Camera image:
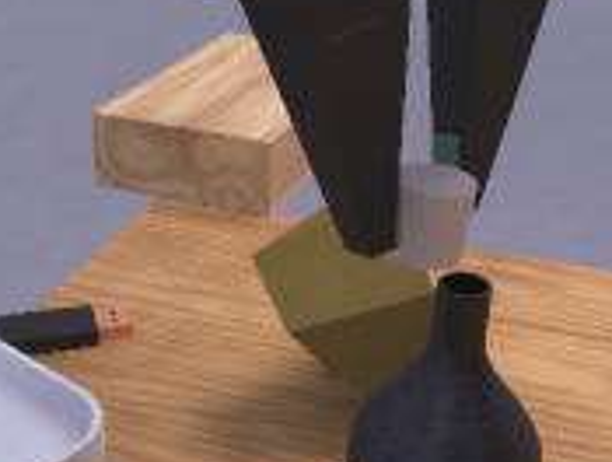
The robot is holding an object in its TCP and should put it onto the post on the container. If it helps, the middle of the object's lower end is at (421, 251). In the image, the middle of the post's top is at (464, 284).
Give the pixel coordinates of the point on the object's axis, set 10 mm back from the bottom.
(429, 206)
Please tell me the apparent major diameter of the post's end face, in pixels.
56
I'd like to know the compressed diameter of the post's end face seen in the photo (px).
26
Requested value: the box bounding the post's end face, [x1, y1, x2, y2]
[436, 271, 493, 297]
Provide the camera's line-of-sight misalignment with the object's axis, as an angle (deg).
64
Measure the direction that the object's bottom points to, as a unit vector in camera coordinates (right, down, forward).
[-0.09, 0.87, 0.49]
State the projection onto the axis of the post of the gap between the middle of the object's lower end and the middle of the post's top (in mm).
8
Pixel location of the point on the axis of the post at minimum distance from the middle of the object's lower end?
(469, 248)
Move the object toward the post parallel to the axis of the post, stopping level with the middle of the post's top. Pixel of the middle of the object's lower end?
(417, 286)
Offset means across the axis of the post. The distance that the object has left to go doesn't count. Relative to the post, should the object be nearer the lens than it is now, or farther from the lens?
Farther
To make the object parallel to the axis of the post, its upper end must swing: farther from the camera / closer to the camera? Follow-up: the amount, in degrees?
0 degrees
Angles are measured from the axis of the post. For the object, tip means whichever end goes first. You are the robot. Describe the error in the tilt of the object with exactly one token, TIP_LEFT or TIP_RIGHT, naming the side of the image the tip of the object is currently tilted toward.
TIP_LEFT
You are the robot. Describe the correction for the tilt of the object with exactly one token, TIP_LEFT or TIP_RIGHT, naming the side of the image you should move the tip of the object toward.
TIP_RIGHT
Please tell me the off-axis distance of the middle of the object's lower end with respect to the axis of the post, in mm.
10
